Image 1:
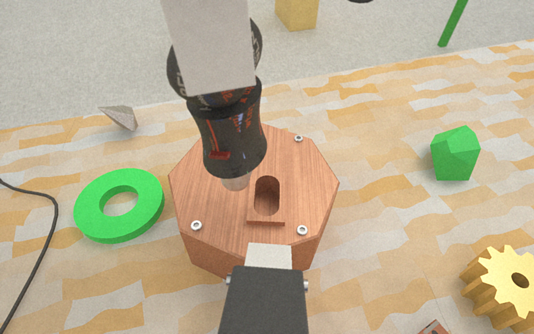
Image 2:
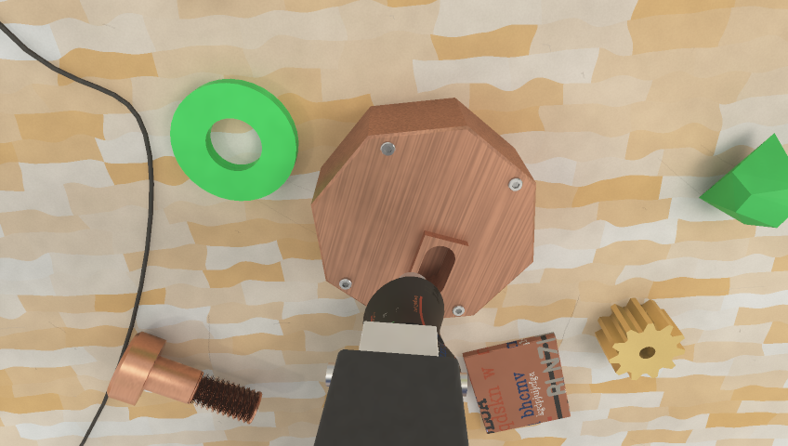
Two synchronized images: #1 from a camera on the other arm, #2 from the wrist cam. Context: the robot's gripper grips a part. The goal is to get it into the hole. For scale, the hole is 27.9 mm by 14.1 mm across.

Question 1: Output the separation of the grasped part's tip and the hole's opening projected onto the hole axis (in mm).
20.0
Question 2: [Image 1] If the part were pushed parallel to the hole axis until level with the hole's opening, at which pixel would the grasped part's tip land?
[241, 197]
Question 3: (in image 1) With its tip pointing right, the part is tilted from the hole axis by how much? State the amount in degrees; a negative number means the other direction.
5
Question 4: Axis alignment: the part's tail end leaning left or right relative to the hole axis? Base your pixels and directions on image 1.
Left
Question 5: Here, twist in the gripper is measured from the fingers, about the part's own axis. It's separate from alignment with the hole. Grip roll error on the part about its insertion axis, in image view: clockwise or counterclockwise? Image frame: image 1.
clockwise
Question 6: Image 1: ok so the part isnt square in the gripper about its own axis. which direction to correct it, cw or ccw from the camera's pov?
ccw
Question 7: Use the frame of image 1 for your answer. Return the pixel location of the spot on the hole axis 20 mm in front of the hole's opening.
[267, 171]
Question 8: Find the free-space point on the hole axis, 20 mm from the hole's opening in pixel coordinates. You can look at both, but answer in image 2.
[438, 299]
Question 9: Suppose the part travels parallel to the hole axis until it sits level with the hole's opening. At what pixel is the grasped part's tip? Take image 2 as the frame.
[403, 268]
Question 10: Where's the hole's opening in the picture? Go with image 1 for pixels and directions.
[267, 194]
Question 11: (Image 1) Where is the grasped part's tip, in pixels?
[239, 173]
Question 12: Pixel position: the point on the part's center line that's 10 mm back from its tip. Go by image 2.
[403, 308]
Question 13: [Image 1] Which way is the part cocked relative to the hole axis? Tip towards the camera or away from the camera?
Towards
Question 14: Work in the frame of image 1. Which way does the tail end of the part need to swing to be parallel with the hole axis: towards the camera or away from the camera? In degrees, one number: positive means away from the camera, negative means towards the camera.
-5
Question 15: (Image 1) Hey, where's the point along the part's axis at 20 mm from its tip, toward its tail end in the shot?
[234, 143]
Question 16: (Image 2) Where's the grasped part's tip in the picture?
[404, 295]
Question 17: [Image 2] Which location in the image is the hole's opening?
[434, 272]
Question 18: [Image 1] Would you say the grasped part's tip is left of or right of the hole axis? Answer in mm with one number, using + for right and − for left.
-14.1
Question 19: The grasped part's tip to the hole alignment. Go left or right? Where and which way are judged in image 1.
Right
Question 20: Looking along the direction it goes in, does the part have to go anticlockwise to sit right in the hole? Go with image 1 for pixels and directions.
Yes
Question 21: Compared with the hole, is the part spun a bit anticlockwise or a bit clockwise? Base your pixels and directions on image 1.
clockwise
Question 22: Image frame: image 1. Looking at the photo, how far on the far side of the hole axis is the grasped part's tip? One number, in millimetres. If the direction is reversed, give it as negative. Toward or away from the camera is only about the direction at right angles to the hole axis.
-1.2
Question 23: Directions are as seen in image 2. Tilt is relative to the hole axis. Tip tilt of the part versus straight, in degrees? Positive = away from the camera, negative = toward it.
+6°
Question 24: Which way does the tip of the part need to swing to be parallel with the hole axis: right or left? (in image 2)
Left
